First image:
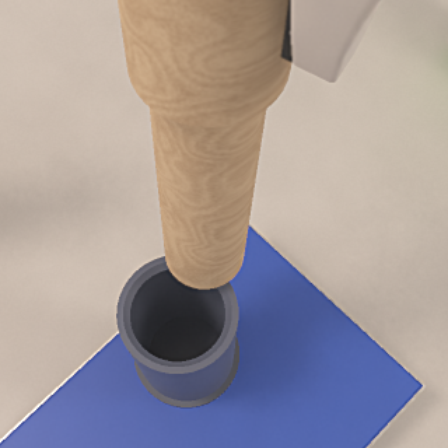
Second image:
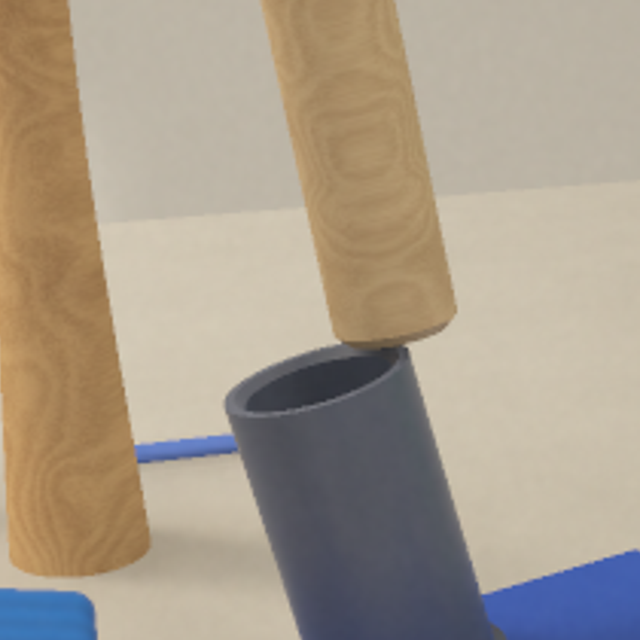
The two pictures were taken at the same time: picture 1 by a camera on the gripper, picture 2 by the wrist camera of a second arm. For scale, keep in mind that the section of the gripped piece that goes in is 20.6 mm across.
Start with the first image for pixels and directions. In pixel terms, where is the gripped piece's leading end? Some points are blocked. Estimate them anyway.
(204, 255)

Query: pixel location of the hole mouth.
(177, 312)

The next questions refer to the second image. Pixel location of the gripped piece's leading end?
(397, 334)

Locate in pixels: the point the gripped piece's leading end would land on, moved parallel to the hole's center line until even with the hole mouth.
(398, 339)

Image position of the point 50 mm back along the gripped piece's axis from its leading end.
(335, 40)

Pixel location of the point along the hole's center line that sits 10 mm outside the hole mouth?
(297, 321)

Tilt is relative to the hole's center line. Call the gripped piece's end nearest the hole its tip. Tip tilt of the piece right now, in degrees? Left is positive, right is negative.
+5°

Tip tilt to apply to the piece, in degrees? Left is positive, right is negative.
-5°

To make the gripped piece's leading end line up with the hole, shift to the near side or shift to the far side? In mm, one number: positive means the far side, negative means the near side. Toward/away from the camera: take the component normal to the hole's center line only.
-7.4

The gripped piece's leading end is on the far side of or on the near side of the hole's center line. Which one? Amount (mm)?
far side, 7.4 mm

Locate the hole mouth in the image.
(314, 377)

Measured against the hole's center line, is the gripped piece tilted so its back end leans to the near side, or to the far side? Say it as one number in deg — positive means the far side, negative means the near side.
3

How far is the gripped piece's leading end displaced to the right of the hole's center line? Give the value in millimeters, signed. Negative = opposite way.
15.0

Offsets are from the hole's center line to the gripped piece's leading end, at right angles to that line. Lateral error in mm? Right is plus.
15.0 mm

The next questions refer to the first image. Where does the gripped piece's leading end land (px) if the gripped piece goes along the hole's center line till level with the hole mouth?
(204, 256)

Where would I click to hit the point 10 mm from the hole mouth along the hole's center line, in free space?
(175, 302)

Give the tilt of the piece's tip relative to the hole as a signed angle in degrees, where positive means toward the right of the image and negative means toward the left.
-2°

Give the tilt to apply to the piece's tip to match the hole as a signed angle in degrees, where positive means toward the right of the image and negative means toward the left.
+2°
